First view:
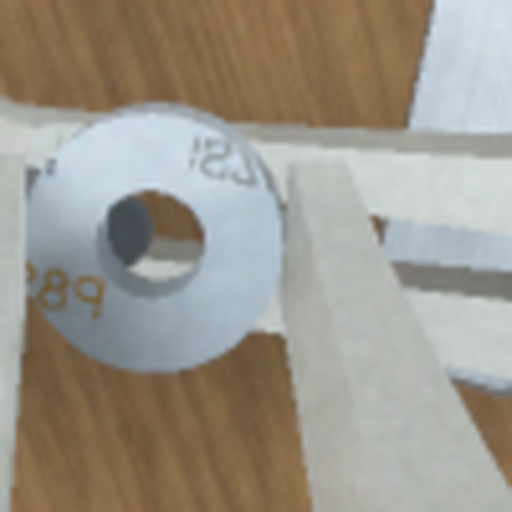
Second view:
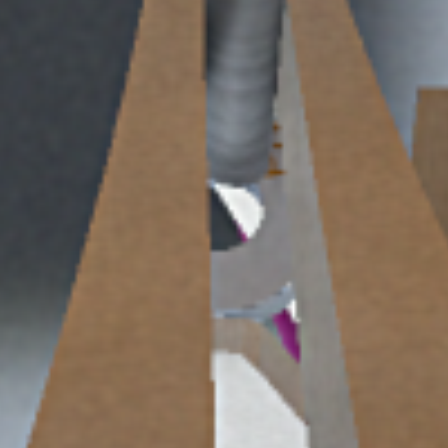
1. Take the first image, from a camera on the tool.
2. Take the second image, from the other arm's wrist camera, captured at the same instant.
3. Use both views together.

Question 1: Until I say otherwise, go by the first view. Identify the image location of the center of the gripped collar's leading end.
[159, 227]
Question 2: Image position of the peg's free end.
[115, 233]
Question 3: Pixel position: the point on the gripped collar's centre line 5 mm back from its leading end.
[152, 239]
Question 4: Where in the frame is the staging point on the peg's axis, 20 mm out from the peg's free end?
[189, 282]
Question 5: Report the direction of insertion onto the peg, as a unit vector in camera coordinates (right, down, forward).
[-0.24, -0.15, 0.96]
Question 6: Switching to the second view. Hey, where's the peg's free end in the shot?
[234, 162]
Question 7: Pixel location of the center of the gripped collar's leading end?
[217, 206]
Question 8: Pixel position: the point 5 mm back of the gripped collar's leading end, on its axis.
[221, 221]
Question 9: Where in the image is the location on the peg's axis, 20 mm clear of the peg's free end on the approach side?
[227, 287]
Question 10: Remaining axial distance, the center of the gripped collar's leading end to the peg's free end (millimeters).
3.4 mm
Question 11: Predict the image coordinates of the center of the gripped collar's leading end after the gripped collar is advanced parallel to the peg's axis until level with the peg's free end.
[218, 183]
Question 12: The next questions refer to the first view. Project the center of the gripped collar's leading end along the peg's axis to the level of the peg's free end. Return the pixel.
[147, 220]
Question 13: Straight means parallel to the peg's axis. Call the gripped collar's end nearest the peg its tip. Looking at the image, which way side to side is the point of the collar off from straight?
Right
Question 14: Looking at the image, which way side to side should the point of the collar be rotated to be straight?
Left
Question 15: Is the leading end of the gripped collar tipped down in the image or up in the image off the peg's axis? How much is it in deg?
Up, 1.3°
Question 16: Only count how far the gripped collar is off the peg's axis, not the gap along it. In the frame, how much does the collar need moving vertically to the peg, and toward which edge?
0.9 mm, toward the bottom edge
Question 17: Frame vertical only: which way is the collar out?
Toward the top
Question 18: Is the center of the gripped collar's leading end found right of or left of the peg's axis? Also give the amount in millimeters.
Right, 2.5 mm
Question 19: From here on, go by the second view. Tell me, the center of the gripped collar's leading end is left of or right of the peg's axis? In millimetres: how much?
Left, 1.3 mm
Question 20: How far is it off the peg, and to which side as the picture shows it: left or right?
1.3 mm to the left
